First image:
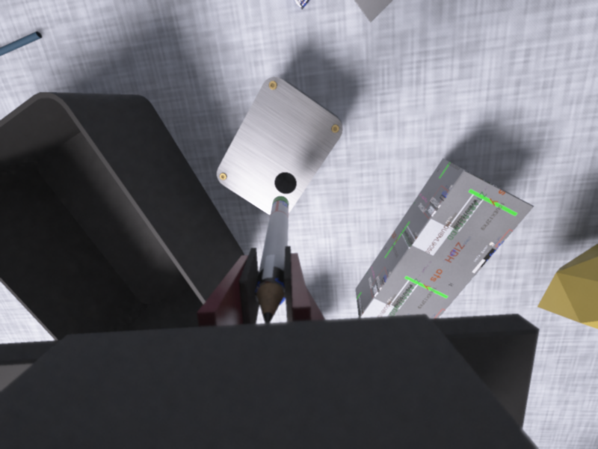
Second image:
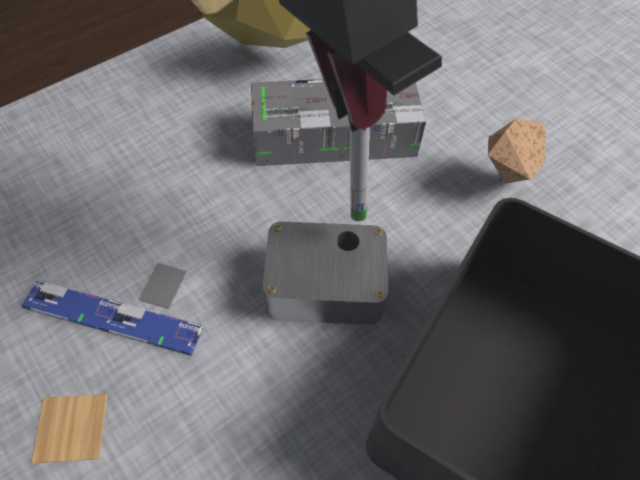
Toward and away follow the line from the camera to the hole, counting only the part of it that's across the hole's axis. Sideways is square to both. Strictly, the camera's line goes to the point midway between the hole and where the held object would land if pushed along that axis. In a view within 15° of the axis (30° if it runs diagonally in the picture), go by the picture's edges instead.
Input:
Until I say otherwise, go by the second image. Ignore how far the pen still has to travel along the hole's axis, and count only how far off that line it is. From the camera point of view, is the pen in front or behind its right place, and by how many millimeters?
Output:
Behind, 4 mm
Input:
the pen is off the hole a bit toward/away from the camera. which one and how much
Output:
away, 4 mm
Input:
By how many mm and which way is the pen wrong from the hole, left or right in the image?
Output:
4 mm right
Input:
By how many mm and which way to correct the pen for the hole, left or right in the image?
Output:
4 mm left
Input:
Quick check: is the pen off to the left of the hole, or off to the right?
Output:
It's off to the right.
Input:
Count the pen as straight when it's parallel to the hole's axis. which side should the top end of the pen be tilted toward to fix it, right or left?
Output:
right
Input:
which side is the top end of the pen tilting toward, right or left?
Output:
left
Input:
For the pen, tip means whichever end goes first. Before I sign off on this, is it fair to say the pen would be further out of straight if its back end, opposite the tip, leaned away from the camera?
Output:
Yes
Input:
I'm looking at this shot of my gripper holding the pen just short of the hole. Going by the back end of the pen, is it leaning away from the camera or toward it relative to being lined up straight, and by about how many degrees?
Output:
Away from the camera, 6°
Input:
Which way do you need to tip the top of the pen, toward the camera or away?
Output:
toward
